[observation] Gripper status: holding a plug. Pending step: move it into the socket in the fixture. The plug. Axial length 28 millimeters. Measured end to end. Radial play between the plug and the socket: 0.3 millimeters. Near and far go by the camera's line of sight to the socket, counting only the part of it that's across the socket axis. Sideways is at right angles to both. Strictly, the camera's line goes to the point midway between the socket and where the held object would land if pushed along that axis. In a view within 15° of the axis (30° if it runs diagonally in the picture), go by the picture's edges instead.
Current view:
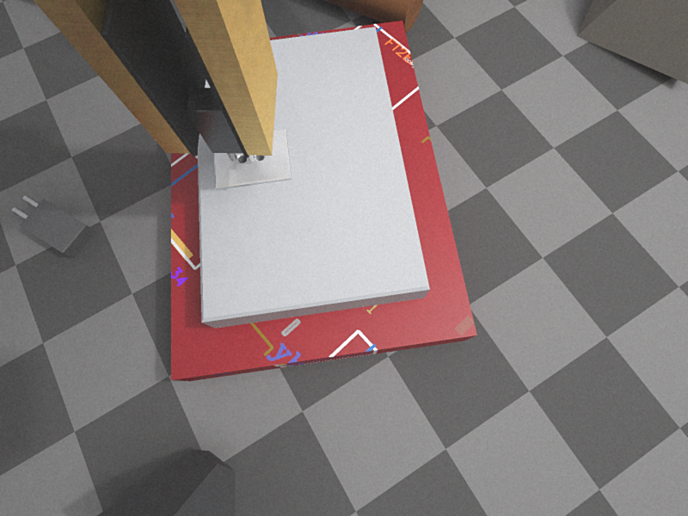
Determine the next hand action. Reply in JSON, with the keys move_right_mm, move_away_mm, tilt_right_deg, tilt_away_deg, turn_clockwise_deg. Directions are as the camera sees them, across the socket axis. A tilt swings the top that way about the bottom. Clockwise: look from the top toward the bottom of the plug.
{"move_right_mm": 2.2, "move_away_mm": 0.3, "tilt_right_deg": 0, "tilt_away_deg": 5, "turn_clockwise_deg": -9}

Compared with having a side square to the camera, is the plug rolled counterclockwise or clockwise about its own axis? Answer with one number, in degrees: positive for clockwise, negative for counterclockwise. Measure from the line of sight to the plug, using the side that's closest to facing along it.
29
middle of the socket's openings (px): [251, 157]
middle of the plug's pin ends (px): [242, 158]
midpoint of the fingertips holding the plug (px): [225, 115]
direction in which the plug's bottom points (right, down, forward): [-0.02, 0.24, 0.97]
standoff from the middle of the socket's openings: 0.0018 m
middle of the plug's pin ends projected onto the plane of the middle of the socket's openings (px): [244, 161]
